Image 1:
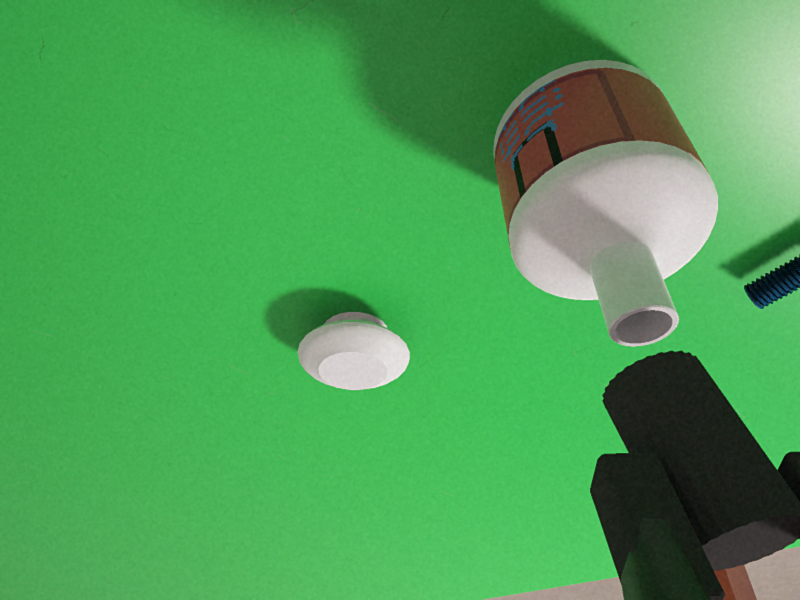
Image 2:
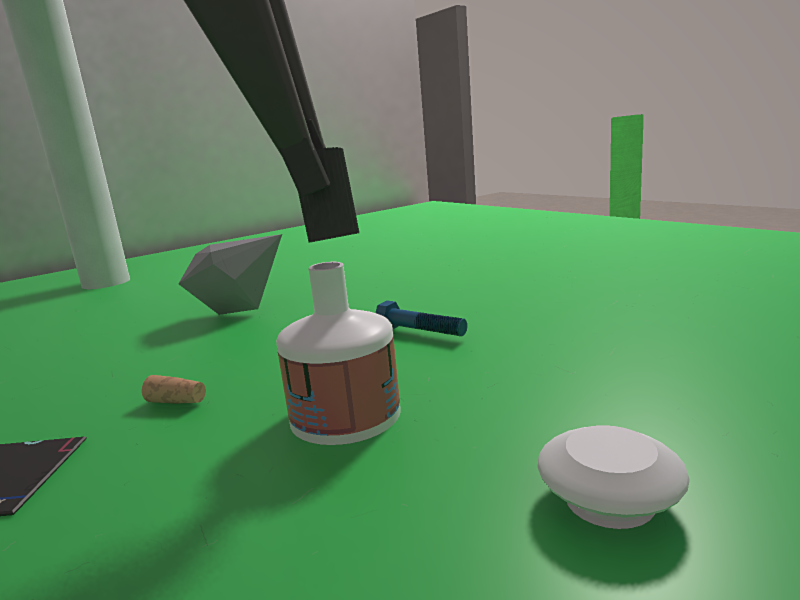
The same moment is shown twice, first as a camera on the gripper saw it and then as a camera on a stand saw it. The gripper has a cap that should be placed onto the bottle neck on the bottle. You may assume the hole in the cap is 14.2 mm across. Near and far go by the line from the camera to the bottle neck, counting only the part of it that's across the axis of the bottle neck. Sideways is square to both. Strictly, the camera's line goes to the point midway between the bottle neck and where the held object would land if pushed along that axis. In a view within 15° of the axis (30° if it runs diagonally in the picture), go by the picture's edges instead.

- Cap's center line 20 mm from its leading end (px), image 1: (706, 476)
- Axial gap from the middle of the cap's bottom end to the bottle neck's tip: 10.4 mm
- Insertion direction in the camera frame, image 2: [0.09, 0.95, 0.29]
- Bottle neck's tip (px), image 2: (325, 265)
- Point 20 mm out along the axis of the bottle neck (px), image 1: (674, 416)
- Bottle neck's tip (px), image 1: (643, 327)
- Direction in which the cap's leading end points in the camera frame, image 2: [0.19, 0.97, 0.13]
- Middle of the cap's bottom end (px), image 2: (334, 238)
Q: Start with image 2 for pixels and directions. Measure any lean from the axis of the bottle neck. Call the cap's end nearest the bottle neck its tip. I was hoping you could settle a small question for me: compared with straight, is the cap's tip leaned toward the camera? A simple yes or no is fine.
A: Yes
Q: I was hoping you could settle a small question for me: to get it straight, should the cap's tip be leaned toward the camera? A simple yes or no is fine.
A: No
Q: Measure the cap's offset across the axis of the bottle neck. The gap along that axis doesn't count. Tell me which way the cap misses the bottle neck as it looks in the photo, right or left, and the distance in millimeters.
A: Right, 4.5 millimeters
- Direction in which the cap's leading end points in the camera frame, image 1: [-0.17, -0.68, 0.71]
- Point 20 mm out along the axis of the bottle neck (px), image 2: (318, 214)
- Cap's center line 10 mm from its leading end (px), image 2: (328, 211)
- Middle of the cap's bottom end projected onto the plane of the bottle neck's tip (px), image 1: (636, 340)
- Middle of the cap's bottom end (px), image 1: (650, 384)
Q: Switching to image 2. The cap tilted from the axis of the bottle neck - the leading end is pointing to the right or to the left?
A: Right
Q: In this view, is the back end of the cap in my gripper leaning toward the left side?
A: Yes
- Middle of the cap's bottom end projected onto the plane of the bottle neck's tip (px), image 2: (337, 264)
